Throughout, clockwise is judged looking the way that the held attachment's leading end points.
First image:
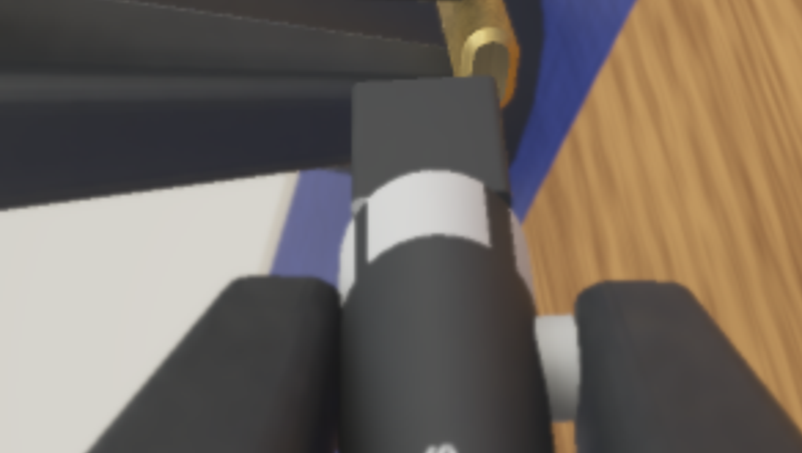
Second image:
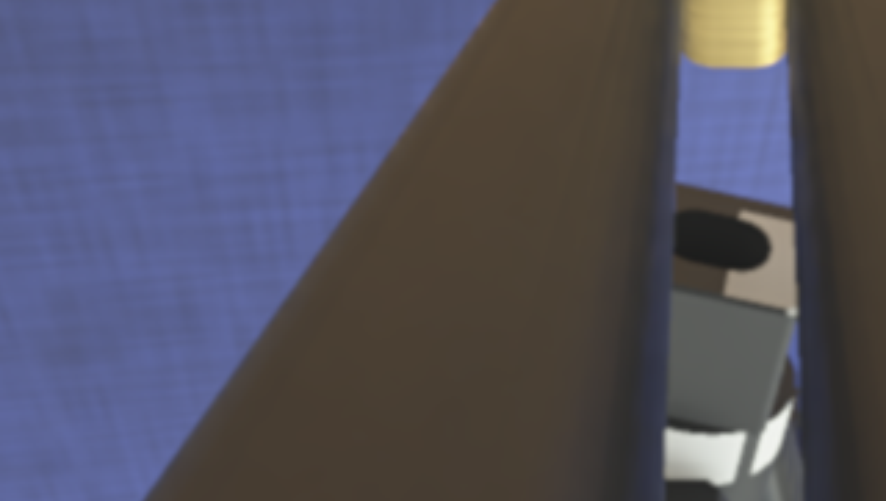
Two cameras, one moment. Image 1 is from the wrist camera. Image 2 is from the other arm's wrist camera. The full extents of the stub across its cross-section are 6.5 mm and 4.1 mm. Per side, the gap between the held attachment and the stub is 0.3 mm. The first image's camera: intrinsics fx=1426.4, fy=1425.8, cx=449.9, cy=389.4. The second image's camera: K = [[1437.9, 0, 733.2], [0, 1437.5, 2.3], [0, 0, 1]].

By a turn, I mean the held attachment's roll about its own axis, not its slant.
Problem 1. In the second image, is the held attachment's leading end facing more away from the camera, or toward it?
Toward
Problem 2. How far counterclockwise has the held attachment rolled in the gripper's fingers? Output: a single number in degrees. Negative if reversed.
+2
